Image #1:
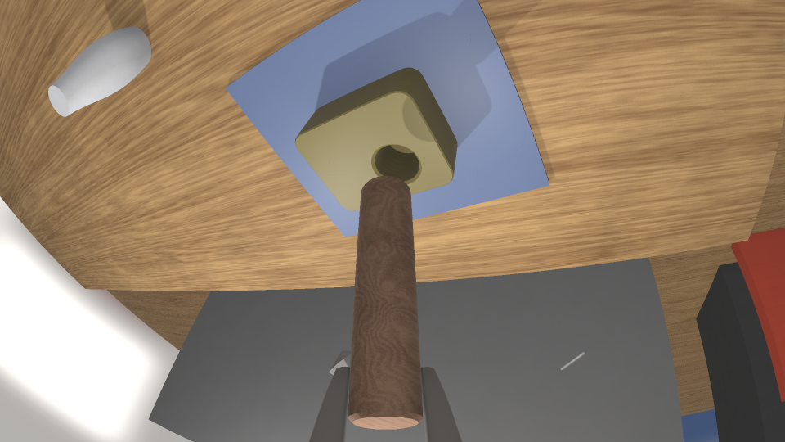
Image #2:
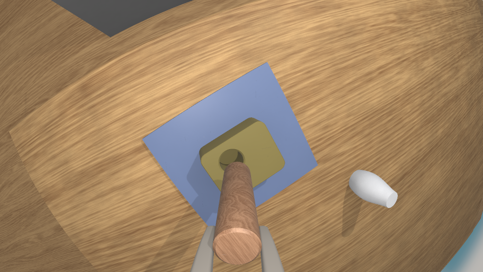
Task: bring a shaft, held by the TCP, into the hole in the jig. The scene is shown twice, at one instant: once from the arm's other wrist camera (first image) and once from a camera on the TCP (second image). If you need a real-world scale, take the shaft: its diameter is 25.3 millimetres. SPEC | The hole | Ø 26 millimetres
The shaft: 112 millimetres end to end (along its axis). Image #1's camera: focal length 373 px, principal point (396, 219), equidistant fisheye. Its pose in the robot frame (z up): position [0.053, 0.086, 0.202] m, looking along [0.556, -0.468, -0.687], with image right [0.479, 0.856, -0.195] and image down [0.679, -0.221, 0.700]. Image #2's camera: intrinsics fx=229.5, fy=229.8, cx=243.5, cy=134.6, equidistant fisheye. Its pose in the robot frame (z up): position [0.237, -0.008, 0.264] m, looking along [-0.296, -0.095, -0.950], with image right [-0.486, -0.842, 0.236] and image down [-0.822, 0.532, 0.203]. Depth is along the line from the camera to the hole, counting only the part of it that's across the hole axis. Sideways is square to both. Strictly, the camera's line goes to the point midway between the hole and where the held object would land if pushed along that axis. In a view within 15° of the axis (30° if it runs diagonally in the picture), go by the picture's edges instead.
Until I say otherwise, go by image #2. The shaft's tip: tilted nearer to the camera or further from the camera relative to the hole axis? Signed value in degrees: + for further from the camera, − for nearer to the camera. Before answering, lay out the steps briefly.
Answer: Tip at (237, 173)
50 mm back along its center line: (237, 197)
If it were straight, that would be at (251, 197)
The difference has a component of 6.6 px nearer to the camera
At about 1.14 px/mm, that's 6.6 / 1.14 = 5.8 mm
Its tail end leans asin(5.8 / 50) = 7° that way, so its tip points further from the camera
Answer: 7
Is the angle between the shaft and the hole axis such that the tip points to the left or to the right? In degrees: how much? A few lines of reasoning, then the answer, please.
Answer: Tip at (237, 173)
50 mm back along its center line: (237, 197)
If it were straight, that would be at (251, 197)
The difference has a component of 11.7 px to the left
At about 1.33 px/mm, that's 11.7 / 1.33 = 8.8 mm
Its tail end leans asin(8.8 / 50) = 10° that way, so its tip points to the right
Answer: Right, 10°
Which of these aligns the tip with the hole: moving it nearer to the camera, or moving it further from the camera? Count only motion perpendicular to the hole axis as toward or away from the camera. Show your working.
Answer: Image #2: tip at (237, 173), hole at (231, 162)
Image #1: tip at (386, 192), hole at (396, 165)
Let g be the gap along the axis, d the offset away from image #2's camera, and s the offset to the right in image #2
s ≈ -1.4 mm
In image #2 it looks 12.2 mm out along the axis: 0.36 g + 0.93 d + 0.01 s = 12.2
In image #1 it looks 14.8 mm out along the axis: 0.62 g - 0.59 d + 0.52 s = 14.8
Solving: g = 27.4 mm, d = 2.5 mm
Answer: Nearer
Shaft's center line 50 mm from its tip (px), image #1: (385, 274)
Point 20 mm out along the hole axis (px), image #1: (388, 188)
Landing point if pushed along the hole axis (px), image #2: (231, 164)
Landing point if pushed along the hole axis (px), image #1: (396, 161)
